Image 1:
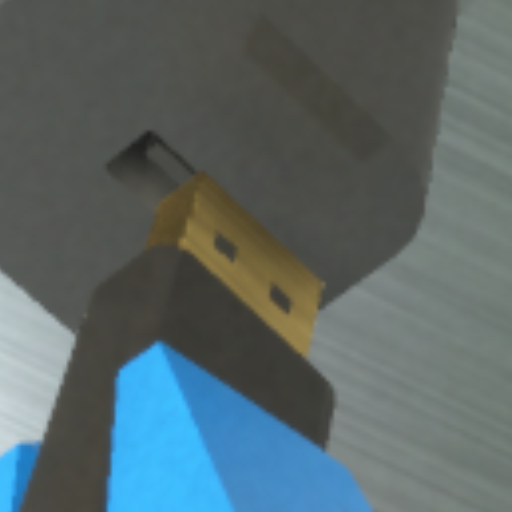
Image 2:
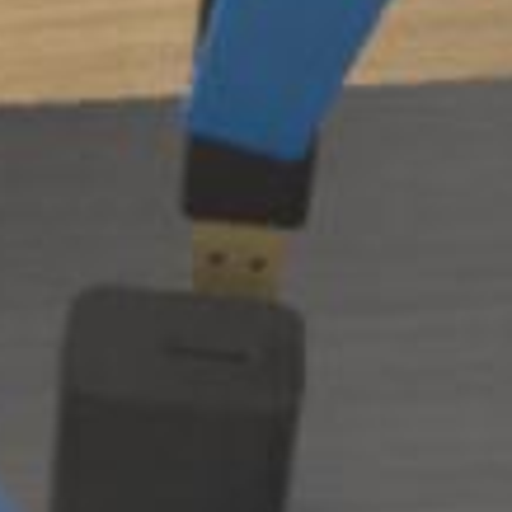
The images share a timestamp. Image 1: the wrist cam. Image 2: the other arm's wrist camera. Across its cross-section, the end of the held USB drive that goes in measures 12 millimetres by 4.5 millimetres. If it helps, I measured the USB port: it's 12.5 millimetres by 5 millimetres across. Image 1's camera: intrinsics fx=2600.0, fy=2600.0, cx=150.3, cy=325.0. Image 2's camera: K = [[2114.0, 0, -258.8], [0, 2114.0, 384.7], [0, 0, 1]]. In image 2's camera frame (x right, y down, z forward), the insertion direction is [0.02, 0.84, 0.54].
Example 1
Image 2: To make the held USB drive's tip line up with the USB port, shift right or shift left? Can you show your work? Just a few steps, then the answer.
Leading end at [233, 290], USB port at [210, 348]
Gap along the axis ≈ 6.7 mm
Pushed straight in, it lands at [228, 332]
Its miss has a component of 15.7 px right
Scale that way ≈ 7.51 px/mm
Offset = 15.7 / 7.51 = 2.1 mm
=> Left
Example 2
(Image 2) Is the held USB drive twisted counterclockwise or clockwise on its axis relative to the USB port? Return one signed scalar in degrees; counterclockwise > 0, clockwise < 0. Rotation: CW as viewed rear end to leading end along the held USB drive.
-1
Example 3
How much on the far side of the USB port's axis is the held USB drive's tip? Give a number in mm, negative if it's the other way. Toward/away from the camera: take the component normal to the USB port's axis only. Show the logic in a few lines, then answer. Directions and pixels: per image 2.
Image 2: leading end at [233, 290], USB port at [210, 348]
Image 1: leading end at [241, 243], USB port at [189, 205]
Let g be the gap along the axis, d the offset away from image 2's camera, and s the offset to the right in image 2
s ≈ 2.1 mm
In image 2 it looks 8.1 mm out along the axis: 0.86 g + 0.51 d = 8.1
In image 1 it looks 1.5 mm out along the axis: 0.57 g - 0.7 d + 0.42 s = 1.5
Solving: g = 6.7 mm, d = 4.6 mm
=> +4.6
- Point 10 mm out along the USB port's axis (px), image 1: [164, 286]
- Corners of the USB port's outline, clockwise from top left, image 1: [102, 167], [150, 128], [275, 242], [226, 279]
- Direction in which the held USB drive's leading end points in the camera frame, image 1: [0.17, -0.58, 0.80]
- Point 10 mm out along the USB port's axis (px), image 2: [218, 284]
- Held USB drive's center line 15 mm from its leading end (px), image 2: [245, 191]
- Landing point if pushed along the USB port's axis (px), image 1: [255, 189]
